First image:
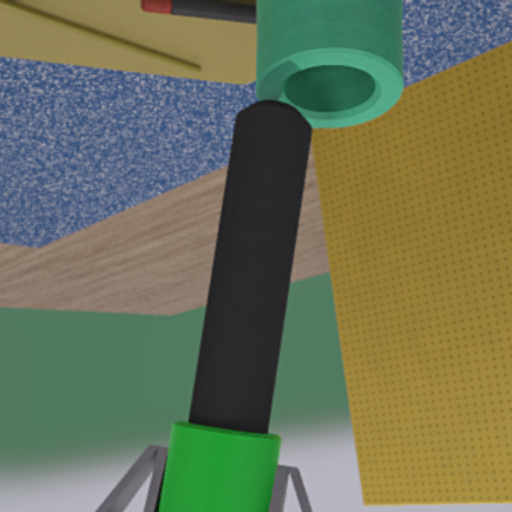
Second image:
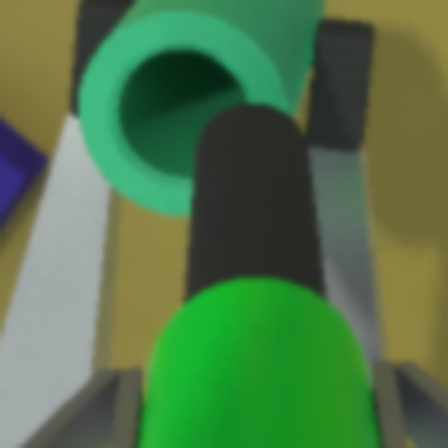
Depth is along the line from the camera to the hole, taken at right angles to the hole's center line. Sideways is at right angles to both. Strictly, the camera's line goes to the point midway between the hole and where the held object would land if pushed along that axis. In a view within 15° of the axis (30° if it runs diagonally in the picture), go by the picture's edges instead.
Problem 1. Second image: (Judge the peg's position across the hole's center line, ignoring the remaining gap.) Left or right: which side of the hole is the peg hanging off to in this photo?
right

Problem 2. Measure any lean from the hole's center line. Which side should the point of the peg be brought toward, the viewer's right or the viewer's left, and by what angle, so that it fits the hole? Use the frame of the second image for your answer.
The viewer's right, 7°

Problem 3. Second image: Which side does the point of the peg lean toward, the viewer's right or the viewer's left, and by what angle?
The viewer's left, 7°

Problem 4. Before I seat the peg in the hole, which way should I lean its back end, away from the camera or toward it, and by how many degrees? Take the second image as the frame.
Away from the camera, by 4 degrees.

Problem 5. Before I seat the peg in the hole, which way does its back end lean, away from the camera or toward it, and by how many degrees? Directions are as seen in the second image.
Toward the camera, by 4 degrees.

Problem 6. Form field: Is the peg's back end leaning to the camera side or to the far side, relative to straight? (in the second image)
The back end leans 4° to the camera side.
